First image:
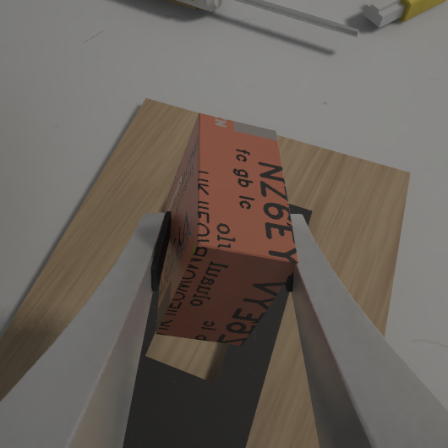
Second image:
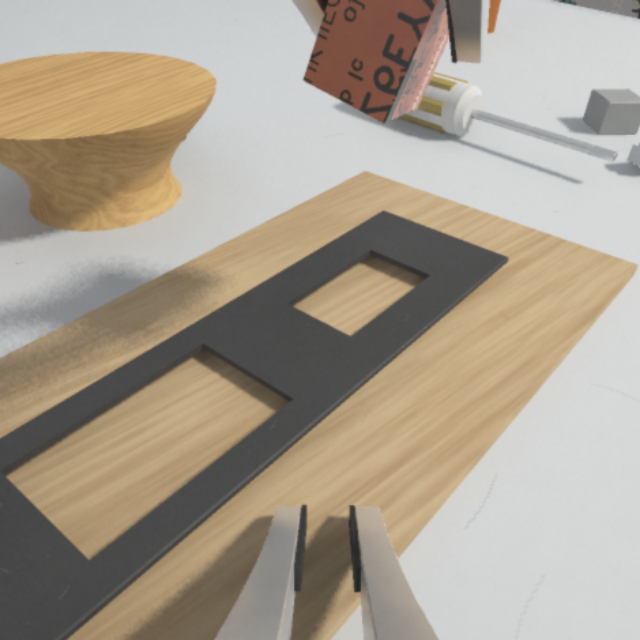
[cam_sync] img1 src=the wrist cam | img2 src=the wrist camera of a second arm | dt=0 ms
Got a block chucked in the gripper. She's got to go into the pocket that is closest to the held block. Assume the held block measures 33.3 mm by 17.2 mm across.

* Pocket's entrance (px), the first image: [203, 306]
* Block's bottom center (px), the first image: [199, 266]
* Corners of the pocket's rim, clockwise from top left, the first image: [193, 240], [256, 262], [215, 383], [144, 355]
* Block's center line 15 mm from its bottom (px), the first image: [221, 223]
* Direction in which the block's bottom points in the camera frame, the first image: [-0.31, 0.74, 0.60]
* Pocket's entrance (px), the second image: [361, 288]
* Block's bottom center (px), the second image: [366, 96]
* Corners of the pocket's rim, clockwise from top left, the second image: [287, 303], [370, 249], [430, 275], [350, 336]
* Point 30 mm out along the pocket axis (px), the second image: [368, 185]
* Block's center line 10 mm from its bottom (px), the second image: [387, 43]
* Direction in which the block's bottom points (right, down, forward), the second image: [-0.37, 0.71, 0.59]
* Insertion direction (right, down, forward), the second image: [-0.01, 0.70, 0.71]
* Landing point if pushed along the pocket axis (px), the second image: [354, 307]
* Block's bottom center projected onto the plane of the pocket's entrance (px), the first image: [205, 337]
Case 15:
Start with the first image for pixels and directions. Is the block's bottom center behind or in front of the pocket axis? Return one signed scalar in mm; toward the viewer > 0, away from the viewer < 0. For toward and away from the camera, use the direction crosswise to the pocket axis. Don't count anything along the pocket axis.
9.4
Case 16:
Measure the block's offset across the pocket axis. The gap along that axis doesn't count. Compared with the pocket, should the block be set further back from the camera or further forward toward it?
Further back
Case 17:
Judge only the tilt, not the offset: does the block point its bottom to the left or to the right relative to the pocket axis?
Left
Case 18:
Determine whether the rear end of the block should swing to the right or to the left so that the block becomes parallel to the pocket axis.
Left
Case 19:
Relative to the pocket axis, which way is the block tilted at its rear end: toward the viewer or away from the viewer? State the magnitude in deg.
11 deg away
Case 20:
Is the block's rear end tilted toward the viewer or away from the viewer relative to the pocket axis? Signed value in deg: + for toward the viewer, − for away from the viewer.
-11
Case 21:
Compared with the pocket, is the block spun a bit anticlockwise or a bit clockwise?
anticlockwise
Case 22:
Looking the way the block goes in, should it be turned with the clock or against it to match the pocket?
With it
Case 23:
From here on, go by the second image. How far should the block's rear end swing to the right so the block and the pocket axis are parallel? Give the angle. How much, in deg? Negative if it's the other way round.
-21
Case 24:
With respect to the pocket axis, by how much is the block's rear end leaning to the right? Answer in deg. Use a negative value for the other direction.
21
